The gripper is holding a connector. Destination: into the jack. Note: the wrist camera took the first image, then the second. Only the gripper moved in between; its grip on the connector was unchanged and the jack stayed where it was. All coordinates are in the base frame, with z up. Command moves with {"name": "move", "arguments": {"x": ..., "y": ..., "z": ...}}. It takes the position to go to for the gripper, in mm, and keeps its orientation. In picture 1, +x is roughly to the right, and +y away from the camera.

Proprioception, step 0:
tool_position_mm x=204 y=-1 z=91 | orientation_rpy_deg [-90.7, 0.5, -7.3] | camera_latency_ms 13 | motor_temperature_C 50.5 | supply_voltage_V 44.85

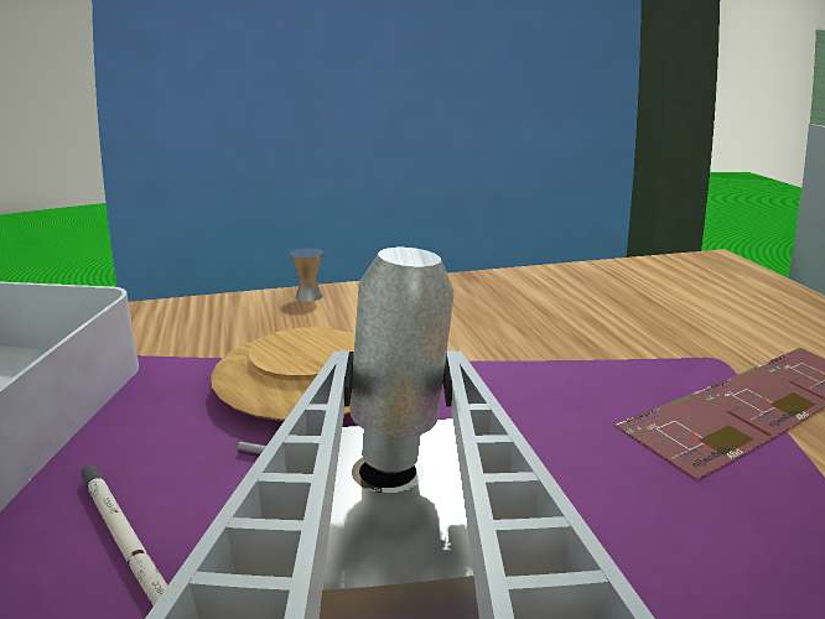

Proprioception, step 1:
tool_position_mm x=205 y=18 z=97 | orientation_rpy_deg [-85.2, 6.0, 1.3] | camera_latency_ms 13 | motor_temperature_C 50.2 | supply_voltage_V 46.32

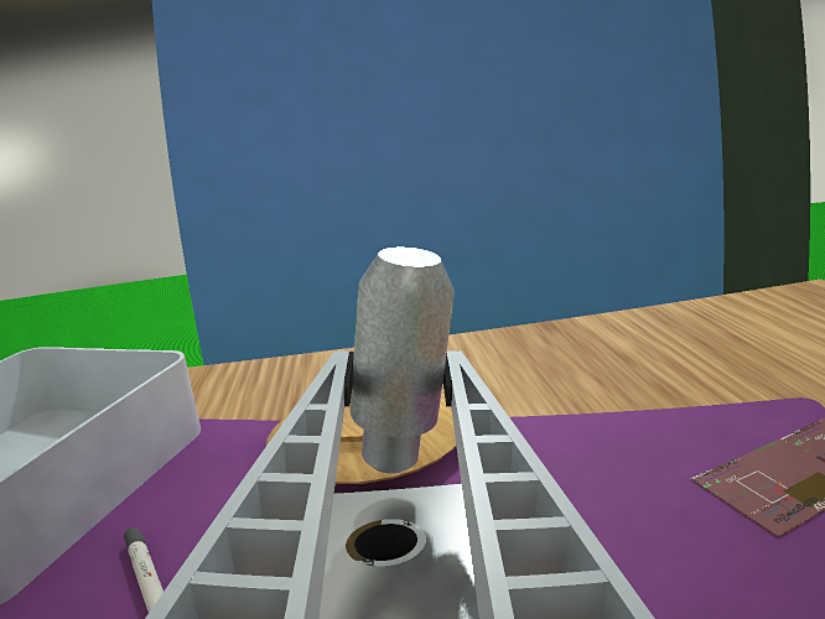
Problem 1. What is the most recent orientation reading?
[-85.2, 6.0, 1.3]
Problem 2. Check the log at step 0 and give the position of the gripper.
x=204 y=-1 z=91
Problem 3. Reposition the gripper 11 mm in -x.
{"name": "move", "arguments": {"x": 194, "y": 18, "z": 97}}
